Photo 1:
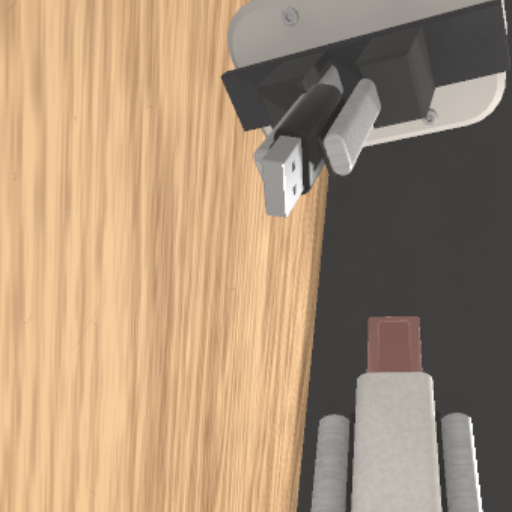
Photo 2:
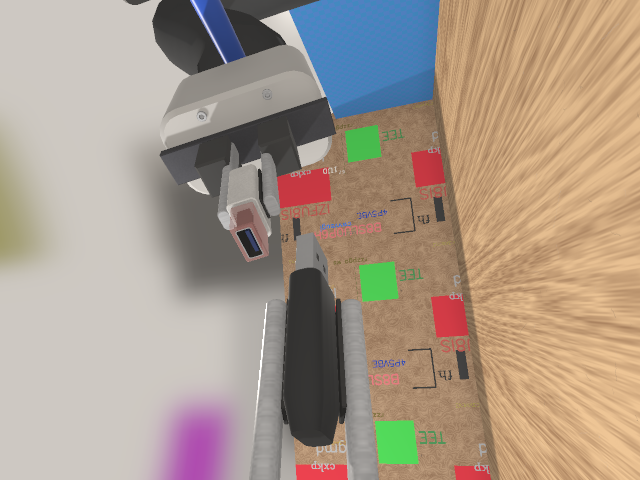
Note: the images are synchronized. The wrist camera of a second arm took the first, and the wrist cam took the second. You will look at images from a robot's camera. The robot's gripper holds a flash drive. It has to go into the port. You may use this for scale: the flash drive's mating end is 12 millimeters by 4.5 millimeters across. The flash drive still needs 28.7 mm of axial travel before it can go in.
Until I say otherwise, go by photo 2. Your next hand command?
Swing the flash drive's tail end 7° to the right and 9° nearer to the camera, pivoting on its tip. Twist it 4° clockwise, as seen from its tail end. Shift the flash drive 18.5 mm to the left and 19.4 mm further from the camera. Then slide it straight in.
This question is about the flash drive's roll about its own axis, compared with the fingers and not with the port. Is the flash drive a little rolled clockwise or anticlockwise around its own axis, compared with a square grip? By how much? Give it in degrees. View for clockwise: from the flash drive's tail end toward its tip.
19° anticlockwise
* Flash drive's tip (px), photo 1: (274, 190)
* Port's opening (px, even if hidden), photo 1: (394, 345)
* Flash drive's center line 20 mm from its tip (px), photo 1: (302, 147)
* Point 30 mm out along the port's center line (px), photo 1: (392, 239)
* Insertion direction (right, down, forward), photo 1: [0.01, 0.72, -0.69]
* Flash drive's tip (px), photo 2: (312, 248)
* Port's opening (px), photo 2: (249, 243)
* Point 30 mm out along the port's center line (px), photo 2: (249, 309)
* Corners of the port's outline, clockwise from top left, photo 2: (235, 232), (249, 227), (262, 254), (249, 258)
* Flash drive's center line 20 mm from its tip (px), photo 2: (312, 314)
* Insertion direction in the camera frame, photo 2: [-0.14, -0.62, 0.77]
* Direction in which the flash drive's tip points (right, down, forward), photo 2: [-0.01, -0.73, 0.68]
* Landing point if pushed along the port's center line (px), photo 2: (301, 191)
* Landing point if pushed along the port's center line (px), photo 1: (250, 292)
